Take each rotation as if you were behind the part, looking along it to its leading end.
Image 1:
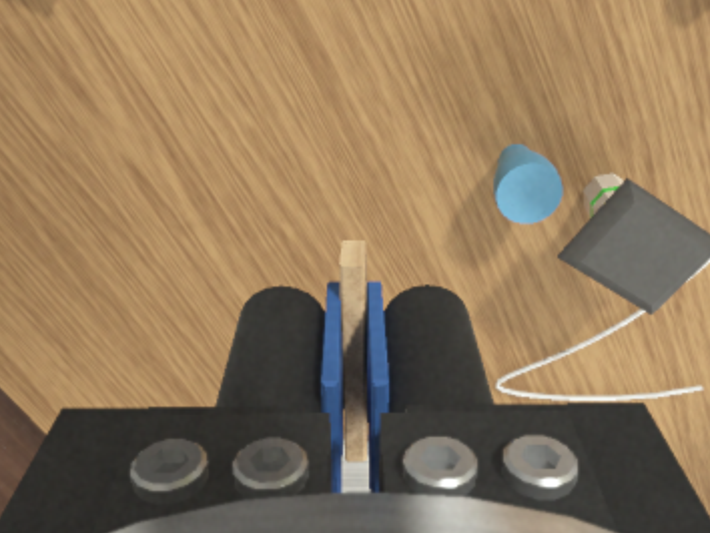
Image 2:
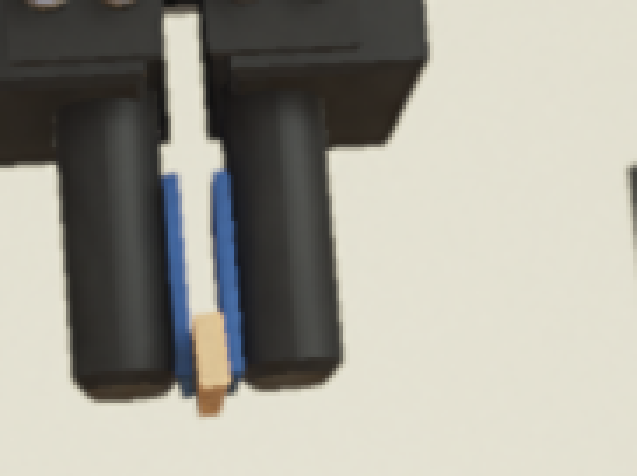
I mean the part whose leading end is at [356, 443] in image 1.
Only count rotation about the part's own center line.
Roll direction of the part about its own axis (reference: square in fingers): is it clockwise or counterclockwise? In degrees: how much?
Clockwise, 2°
